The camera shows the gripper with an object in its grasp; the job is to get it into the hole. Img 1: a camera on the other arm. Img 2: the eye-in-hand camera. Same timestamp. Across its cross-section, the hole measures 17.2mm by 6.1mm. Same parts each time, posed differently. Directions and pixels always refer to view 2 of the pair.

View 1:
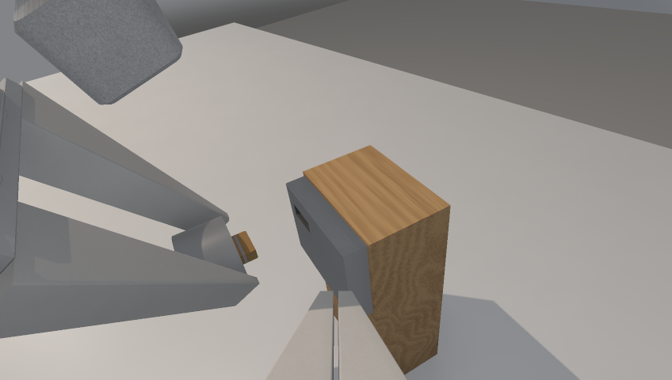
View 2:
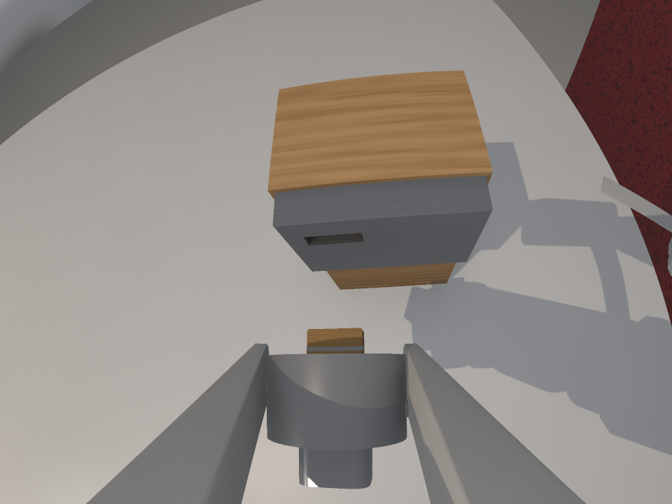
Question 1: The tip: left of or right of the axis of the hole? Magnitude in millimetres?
0.4 mm right

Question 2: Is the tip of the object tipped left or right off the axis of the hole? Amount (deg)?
0°

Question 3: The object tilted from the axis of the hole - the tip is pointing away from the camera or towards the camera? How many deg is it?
0°

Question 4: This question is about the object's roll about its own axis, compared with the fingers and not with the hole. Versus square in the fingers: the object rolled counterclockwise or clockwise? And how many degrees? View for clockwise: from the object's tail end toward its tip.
10° counterclockwise

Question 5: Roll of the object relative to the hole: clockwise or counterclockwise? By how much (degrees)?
0°
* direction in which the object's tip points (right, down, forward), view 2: [0.00, -0.94, 0.34]
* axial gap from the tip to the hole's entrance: 28.9 mm

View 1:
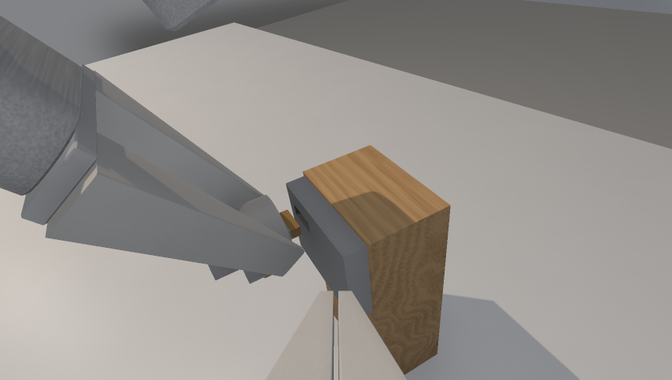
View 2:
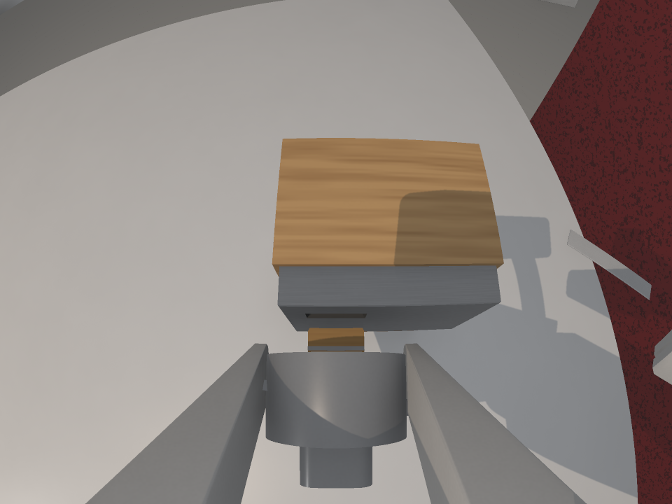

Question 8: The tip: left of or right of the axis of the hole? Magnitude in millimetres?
0.0 mm

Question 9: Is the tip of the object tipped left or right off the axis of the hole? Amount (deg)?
0°

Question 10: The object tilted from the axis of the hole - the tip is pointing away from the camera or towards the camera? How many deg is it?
0°

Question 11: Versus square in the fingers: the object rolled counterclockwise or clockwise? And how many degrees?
0°

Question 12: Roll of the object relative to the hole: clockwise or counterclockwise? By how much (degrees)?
0°
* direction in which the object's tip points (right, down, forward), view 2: [0.00, -0.93, 0.36]
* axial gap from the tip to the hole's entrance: 4.3 mm

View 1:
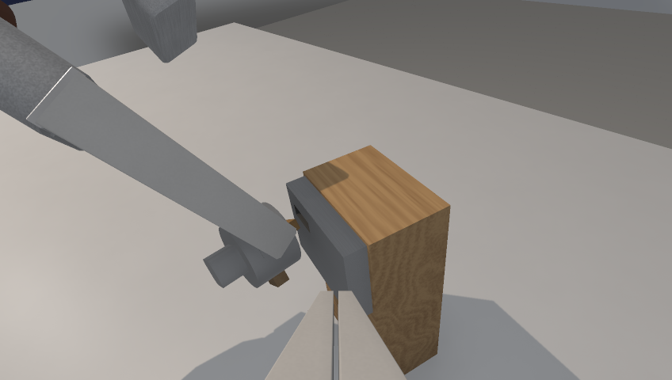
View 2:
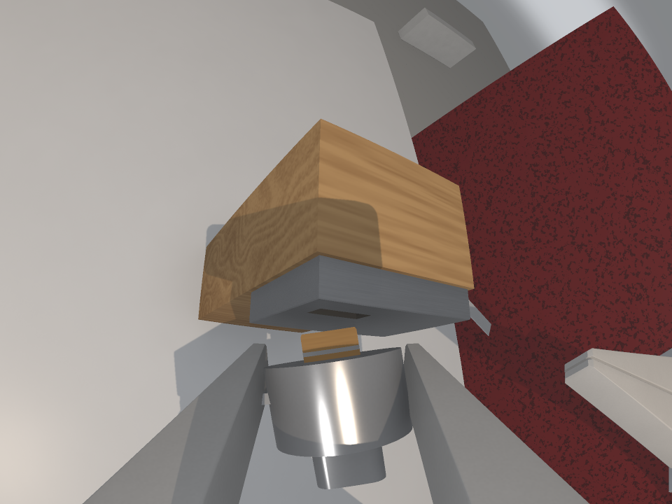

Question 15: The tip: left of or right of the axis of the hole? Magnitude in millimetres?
3.6 mm left

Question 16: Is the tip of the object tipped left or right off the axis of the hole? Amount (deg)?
9° left

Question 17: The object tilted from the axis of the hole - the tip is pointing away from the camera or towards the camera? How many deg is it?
7° towards

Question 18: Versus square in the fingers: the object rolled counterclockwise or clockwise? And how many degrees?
1° clockwise

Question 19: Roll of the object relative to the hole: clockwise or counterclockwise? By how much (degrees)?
34° counterclockwise
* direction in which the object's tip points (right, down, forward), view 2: [-0.15, -0.96, 0.24]
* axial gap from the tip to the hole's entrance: 5.0 mm

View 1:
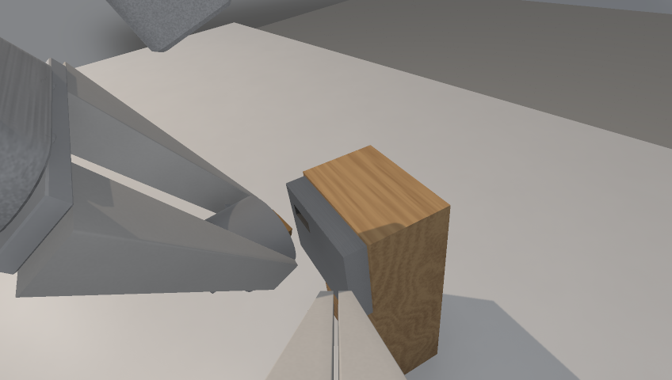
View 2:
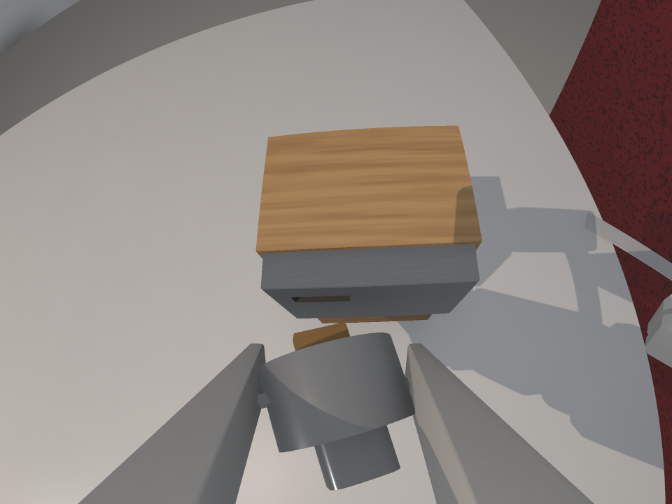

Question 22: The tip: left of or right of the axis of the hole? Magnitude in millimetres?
0.8 mm left

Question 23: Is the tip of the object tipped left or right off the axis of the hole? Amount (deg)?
16° left

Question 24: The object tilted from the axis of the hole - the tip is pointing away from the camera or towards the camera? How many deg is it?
7° away

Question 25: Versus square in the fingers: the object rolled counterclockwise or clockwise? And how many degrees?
9° clockwise

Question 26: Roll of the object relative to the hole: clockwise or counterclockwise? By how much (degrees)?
17° clockwise
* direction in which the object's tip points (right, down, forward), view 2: [-0.28, -0.85, 0.45]
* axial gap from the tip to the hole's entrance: 10.7 mm

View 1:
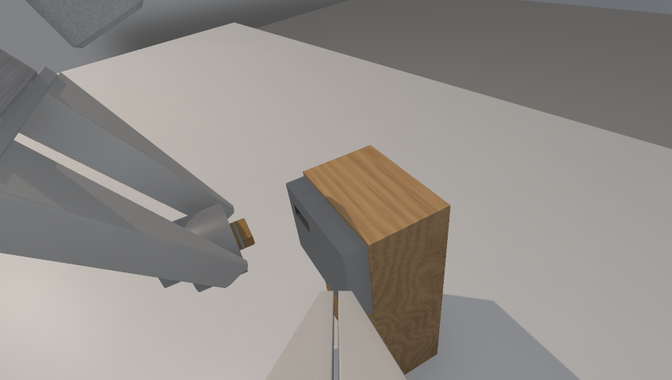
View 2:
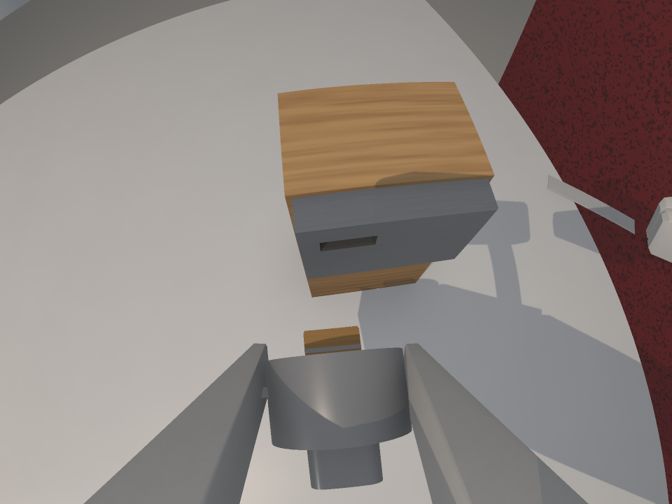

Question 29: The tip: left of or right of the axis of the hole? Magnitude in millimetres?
9.4 mm left

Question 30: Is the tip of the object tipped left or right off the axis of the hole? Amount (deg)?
2° right

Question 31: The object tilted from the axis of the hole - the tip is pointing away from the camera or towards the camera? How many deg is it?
0°

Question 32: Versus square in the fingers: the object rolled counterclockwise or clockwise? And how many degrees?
0°

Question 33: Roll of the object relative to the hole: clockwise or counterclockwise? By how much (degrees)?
0°
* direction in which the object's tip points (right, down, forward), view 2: [-0.10, -0.93, 0.35]
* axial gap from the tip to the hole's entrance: 26.9 mm

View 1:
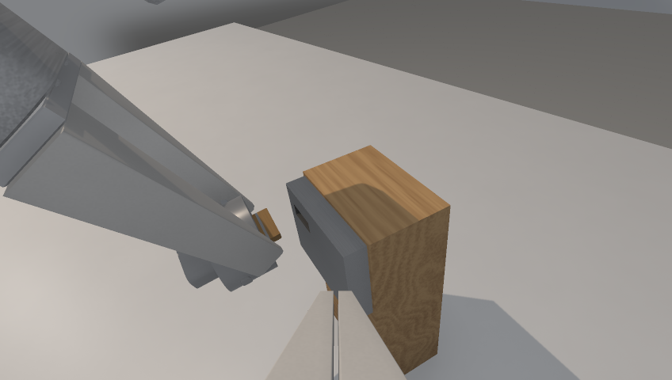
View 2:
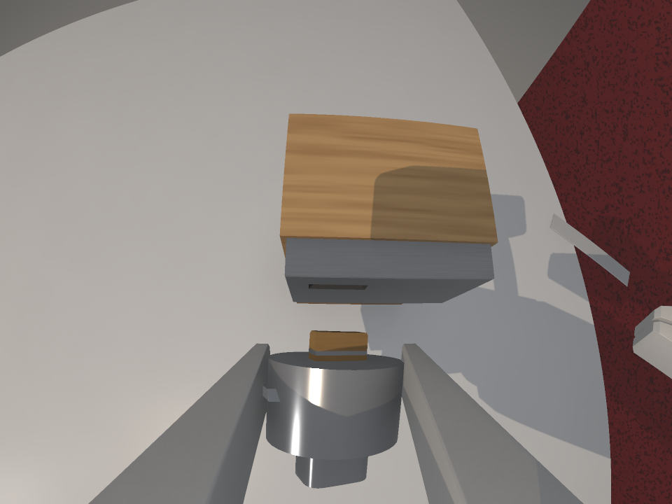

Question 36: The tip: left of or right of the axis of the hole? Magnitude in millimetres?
0.6 mm right

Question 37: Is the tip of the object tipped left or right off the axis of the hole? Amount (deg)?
3° right

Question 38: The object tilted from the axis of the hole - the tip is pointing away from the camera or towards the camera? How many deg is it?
8° towards

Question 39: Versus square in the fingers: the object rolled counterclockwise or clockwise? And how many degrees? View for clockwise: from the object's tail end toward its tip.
26° clockwise

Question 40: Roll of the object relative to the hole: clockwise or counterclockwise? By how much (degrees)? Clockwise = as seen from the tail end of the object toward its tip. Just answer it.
22° clockwise
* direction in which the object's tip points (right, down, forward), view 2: [0.06, -0.99, 0.16]
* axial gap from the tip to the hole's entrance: 14.8 mm
